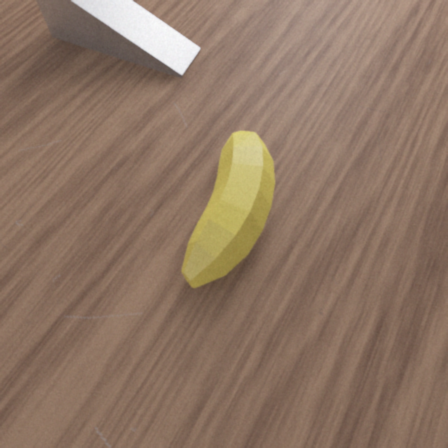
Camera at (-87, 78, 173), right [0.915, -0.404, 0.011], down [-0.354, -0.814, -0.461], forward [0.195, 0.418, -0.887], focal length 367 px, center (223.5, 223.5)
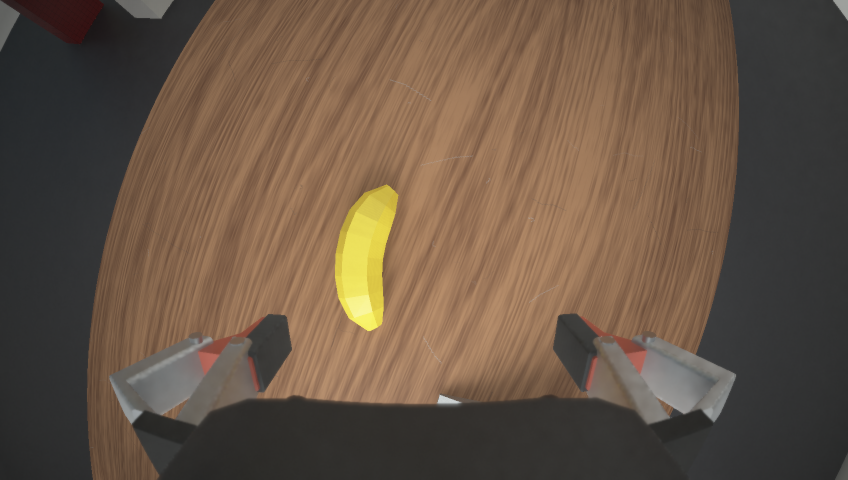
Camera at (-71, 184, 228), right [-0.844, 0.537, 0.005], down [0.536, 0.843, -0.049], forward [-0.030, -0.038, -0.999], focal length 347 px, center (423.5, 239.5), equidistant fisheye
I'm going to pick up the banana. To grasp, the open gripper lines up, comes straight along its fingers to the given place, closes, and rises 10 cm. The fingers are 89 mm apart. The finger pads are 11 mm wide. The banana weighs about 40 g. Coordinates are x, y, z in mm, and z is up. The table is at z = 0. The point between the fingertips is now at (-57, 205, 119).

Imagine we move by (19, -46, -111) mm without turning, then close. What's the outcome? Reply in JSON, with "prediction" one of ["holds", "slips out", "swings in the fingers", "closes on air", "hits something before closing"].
{"prediction": "holds"}
